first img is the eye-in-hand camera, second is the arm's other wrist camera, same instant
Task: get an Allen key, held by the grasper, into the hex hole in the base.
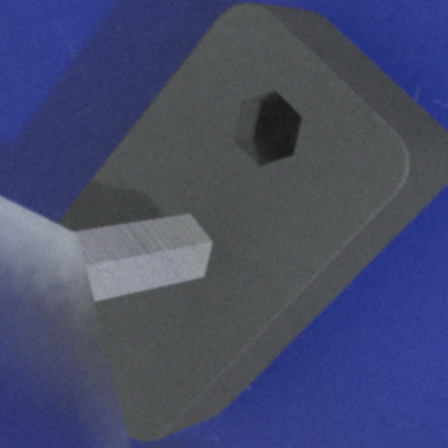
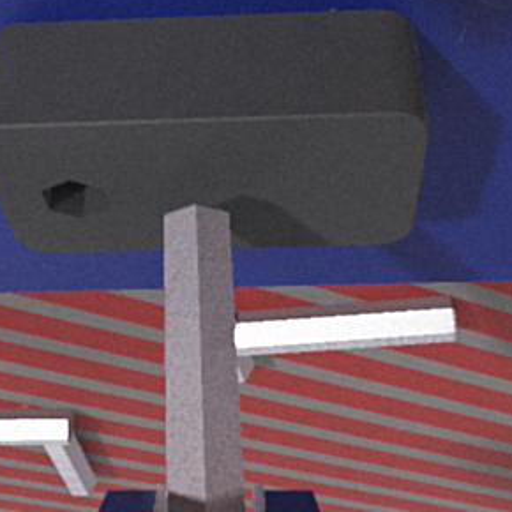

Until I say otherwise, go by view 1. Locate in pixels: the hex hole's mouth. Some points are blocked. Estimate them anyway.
(267, 128)
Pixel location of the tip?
(184, 248)
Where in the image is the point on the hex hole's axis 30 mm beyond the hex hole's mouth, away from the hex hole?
(137, 133)
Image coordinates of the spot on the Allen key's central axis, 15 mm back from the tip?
(113, 261)
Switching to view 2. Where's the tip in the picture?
(196, 219)
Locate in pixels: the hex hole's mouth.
(76, 199)
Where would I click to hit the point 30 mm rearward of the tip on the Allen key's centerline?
(204, 463)
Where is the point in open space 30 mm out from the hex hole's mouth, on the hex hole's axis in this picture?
(50, 423)
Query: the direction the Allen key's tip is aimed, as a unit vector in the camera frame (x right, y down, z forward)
[-0.04, -0.80, 0.59]
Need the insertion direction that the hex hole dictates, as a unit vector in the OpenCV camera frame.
[0.01, -0.79, 0.61]
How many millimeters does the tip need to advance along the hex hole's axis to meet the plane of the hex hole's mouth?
5.8 mm
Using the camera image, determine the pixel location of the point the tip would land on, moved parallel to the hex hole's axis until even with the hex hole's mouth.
(197, 179)
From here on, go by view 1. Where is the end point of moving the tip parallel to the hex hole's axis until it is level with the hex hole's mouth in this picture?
(207, 243)
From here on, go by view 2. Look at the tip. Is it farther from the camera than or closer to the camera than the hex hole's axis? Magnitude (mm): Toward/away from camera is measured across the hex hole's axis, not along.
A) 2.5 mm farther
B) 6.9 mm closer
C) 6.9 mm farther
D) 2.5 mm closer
B
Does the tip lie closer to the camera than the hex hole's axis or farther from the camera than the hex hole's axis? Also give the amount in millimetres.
Closer, 6.9 mm
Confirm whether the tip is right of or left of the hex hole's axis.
Right
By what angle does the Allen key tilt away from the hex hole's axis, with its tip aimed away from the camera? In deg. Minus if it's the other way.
-1.1
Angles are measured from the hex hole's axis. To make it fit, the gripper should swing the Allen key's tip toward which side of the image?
Right
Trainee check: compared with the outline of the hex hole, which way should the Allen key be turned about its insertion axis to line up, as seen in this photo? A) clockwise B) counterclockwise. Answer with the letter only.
B
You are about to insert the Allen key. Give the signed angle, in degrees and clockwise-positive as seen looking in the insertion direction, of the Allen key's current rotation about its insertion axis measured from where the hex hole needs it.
+3.2°
